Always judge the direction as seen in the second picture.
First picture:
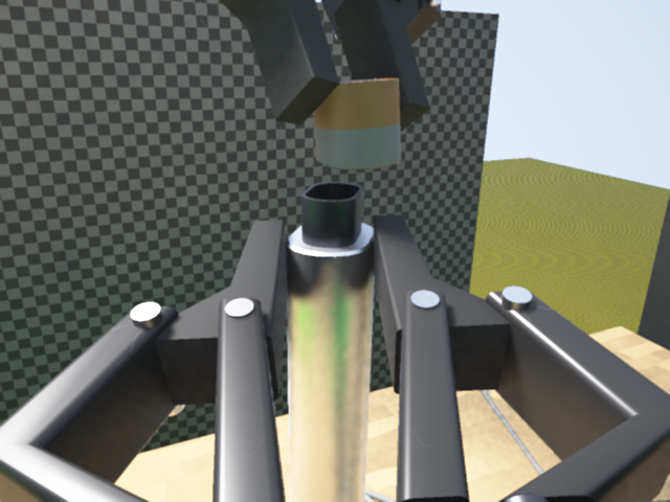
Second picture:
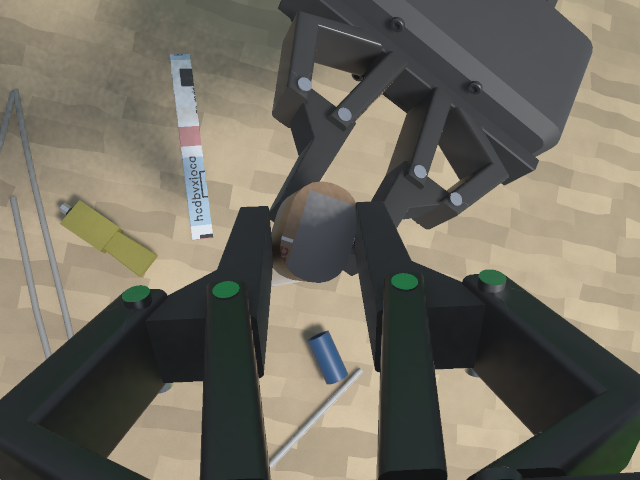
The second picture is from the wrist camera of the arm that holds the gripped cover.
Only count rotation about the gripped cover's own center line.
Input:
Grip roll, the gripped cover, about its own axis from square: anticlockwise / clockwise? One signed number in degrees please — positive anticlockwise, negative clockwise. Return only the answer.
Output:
-19
